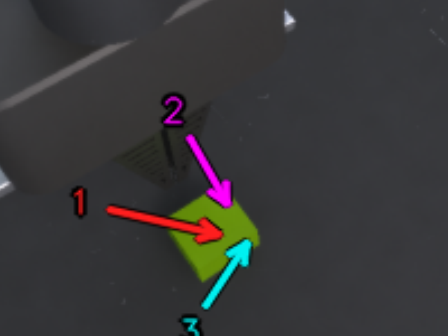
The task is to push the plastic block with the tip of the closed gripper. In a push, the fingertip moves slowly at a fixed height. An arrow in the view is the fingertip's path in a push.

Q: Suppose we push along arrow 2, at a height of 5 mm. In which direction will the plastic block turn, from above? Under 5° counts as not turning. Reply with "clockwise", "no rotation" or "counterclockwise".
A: clockwise
